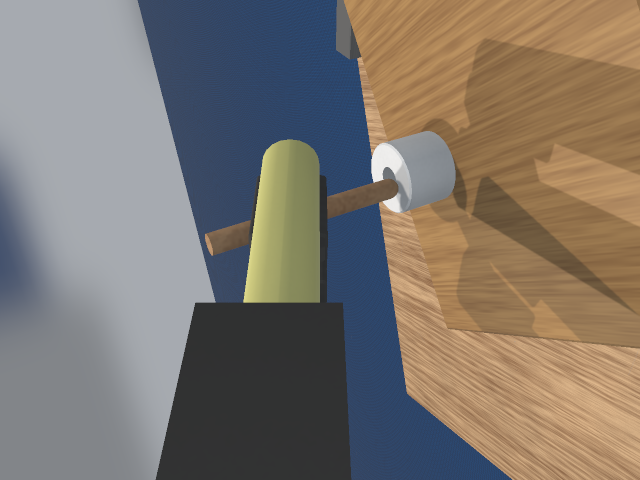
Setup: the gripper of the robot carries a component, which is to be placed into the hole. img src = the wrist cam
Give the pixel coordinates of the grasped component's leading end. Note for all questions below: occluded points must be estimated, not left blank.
[396, 186]
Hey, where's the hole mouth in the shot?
[389, 178]
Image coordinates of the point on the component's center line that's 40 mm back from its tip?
[231, 237]
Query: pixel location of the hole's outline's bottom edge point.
[392, 190]
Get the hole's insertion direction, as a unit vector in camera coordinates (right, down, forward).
[0.89, -0.29, 0.36]
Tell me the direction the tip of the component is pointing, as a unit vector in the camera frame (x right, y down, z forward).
[0.89, -0.29, 0.36]
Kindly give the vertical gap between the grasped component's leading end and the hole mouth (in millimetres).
0.2 mm
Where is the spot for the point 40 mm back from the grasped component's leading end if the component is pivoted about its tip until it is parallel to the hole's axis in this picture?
[231, 237]
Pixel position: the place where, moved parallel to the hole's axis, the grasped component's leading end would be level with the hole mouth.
[397, 186]
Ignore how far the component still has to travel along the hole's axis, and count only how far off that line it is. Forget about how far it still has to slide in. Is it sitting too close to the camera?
Yes
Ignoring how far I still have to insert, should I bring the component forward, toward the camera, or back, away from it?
I should bring it back.
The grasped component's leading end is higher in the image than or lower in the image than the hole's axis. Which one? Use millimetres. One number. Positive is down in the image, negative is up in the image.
2.1
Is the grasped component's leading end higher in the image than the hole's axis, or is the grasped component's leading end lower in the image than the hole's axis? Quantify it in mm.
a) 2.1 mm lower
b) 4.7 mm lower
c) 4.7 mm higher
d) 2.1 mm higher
a
